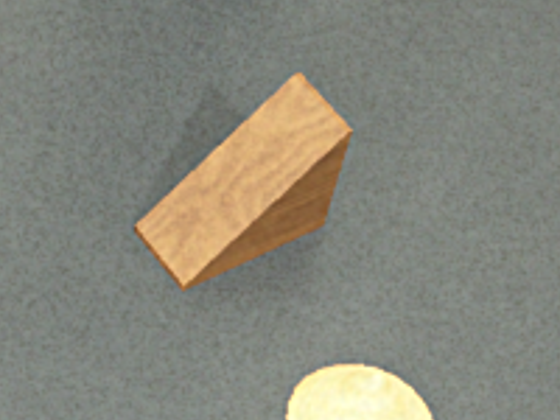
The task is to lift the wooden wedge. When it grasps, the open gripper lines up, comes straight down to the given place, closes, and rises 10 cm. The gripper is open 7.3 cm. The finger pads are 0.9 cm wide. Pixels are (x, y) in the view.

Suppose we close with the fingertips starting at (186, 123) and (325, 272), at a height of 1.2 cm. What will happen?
It's held firmly, and lifts cleanly.
